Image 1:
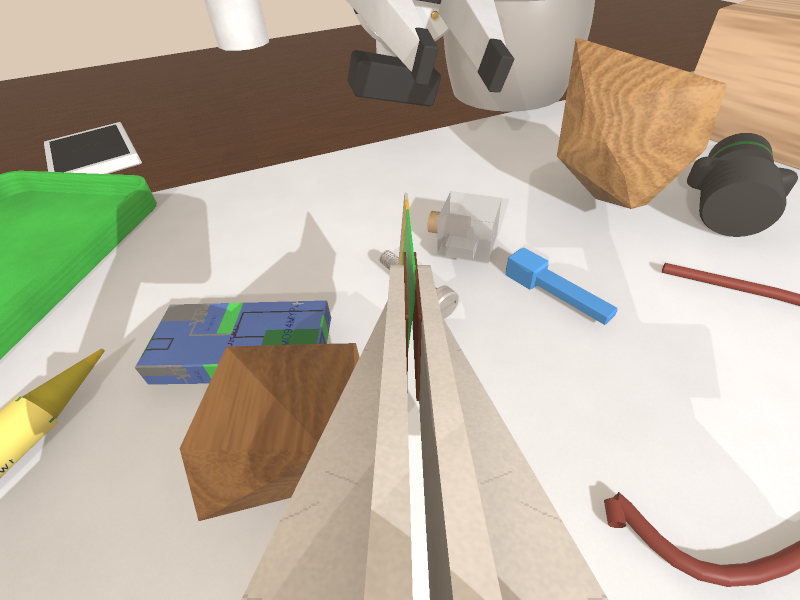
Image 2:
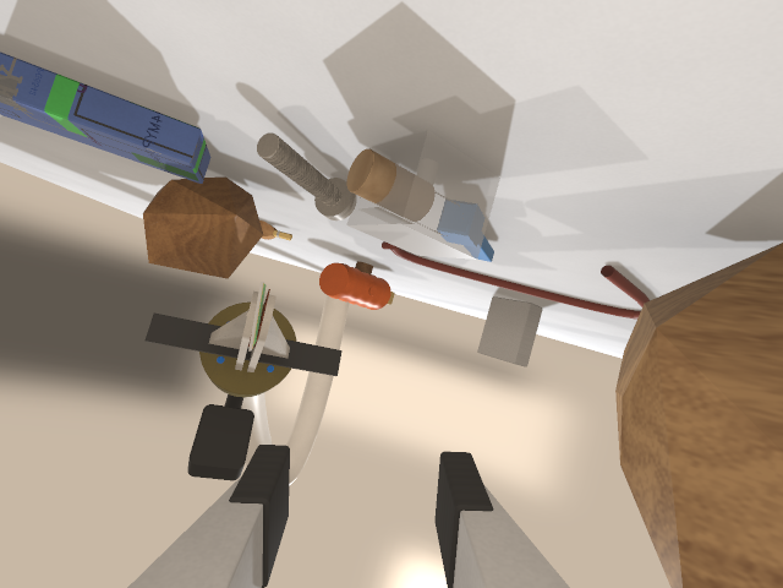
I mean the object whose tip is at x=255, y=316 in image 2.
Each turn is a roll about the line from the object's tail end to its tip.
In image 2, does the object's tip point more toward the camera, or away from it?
Toward
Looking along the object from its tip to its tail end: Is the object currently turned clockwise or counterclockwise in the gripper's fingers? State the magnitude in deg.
4.0° counterclockwise
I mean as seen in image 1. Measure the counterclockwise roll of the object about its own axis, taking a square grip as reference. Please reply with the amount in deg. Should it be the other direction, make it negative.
-4.0
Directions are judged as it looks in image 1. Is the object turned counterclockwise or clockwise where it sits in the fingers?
Clockwise
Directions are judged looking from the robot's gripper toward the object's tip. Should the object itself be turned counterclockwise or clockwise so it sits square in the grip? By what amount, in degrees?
4.0° counterclockwise
